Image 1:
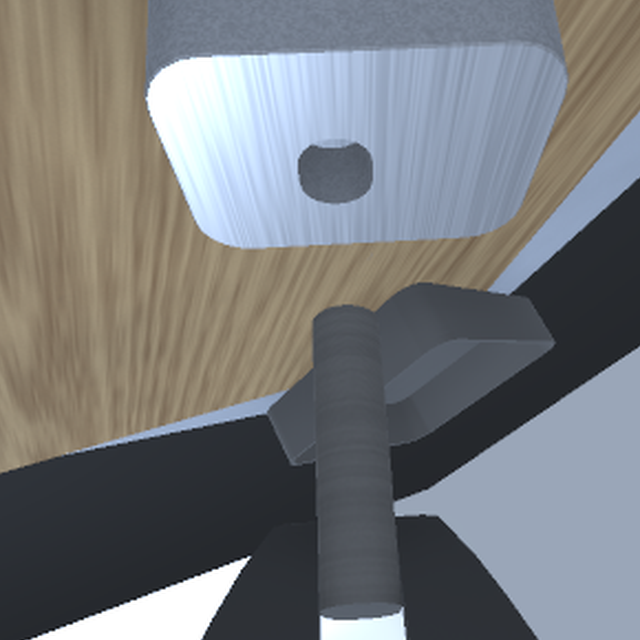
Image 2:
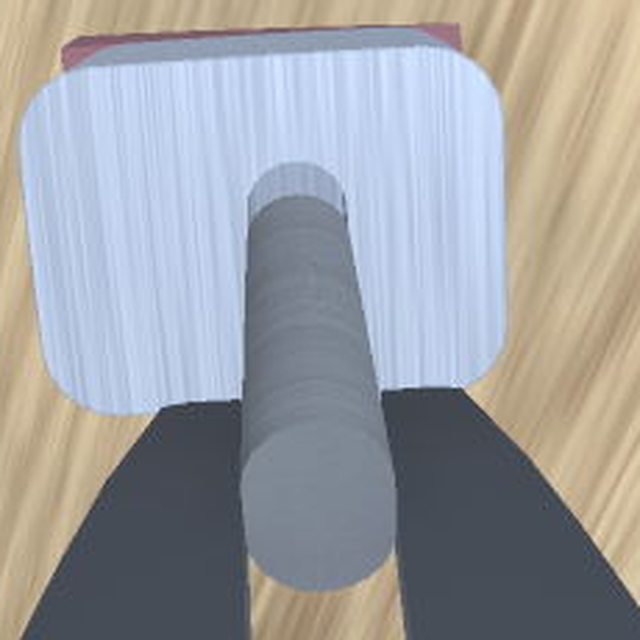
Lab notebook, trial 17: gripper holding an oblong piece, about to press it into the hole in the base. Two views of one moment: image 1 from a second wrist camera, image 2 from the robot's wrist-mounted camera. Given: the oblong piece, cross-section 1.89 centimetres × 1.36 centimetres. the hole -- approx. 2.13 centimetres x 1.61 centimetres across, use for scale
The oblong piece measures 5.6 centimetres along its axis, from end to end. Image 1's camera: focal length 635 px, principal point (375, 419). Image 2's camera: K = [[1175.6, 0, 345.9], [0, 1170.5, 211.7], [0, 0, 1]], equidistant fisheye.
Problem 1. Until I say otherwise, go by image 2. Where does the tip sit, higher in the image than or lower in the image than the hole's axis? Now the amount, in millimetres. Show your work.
Tip at (299, 261), hole at (297, 225)
Gap along the axis ≈ 35.6 mm
Pushed straight in, it lands at (296, 202)
Its miss has a component of 23.0 px up in the image
Scale that way ≈ 6.01 px/mm
Offset = 23.0 / 6.01 = 3.8 mm
Answer: 3.8 mm higher
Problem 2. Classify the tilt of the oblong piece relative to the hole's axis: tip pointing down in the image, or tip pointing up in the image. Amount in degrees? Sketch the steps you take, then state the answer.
Tip at (299, 261)
50 mm back along its center line: (316, 473)
If it were straight, that would be at (307, 407)
The difference has a component of 68.5 px down in the image
At about 9.8 px/mm, that's 68.5 / 9.8 = 7.0 mm
Its tail end leans asin(7.0 / 50) = 8° that way, so its tip points up in the image
Answer: 8° up
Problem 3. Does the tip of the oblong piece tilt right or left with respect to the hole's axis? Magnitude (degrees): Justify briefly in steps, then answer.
Tip at (299, 261)
50 mm back along its center line: (316, 473)
If it were straight, that would be at (307, 407)
The difference has a component of 8.1 px right
At about 10.86 px/mm, that's 8.1 / 10.86 = 0.7 mm
Its tail end leans asin(0.7 / 50) = 1° that way, so its tip points left
Answer: 1° left
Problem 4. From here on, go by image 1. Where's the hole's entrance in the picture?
(335, 173)
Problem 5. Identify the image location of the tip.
(345, 331)
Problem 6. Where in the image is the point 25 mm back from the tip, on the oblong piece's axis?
(352, 442)
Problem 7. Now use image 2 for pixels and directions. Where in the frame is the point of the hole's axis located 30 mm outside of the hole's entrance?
(300, 277)
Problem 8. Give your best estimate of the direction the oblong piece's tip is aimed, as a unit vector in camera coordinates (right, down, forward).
[-0.07, -0.36, 0.93]
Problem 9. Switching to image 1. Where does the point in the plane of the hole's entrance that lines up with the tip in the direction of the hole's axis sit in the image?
(336, 185)
